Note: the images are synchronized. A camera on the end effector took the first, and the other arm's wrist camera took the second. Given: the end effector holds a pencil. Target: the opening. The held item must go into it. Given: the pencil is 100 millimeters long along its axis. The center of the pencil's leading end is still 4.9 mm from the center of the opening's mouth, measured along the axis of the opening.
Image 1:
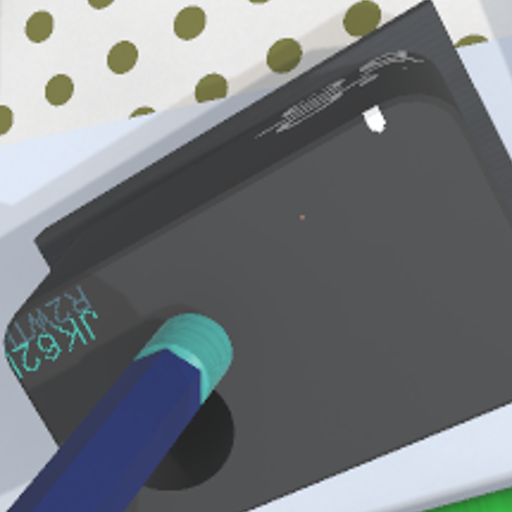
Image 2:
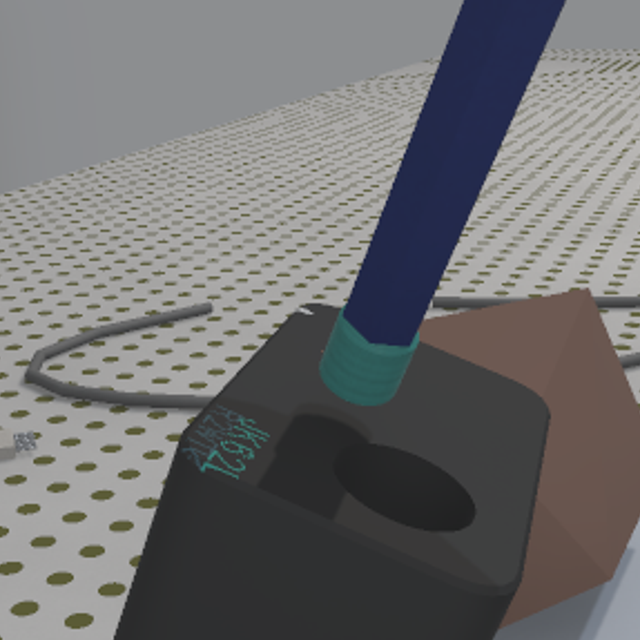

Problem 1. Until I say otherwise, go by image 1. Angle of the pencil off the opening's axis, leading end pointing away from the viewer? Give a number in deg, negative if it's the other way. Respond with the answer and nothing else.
-14.0
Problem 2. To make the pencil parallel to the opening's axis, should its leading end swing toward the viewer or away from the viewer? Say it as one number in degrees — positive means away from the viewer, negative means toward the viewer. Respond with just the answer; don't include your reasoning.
14.0
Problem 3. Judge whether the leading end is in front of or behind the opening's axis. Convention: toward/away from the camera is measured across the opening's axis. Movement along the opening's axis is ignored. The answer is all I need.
In front
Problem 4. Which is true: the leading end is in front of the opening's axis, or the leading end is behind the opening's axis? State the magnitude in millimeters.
14 mm in front
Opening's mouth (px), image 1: (167, 432)
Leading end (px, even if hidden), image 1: (196, 345)
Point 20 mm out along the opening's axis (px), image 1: (146, 492)
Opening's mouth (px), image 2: (404, 485)
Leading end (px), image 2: (355, 382)
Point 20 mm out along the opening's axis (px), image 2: (471, 328)
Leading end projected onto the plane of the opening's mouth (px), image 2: (342, 417)
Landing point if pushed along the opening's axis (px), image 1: (200, 334)
